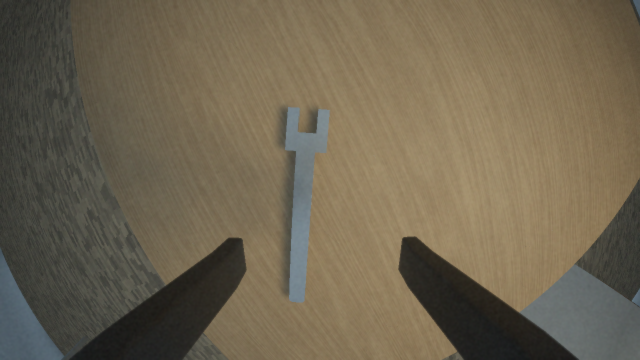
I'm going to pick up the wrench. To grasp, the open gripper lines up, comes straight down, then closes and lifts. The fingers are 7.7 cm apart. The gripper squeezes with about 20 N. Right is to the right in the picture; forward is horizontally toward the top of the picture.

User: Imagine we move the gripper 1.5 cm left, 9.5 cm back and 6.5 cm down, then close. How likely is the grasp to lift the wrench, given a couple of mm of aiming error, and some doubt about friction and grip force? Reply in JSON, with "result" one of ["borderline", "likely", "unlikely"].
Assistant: {"result": "unlikely"}

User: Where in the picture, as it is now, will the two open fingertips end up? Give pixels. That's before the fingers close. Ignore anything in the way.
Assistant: (262, 312) and (348, 314)

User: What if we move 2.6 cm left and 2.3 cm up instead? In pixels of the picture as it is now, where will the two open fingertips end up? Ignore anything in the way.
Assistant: (178, 272) and (354, 282)

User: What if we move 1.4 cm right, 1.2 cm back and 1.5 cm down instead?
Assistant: (277, 262) and (412, 259)

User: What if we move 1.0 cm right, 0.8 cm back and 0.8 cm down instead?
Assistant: (268, 263) and (411, 260)
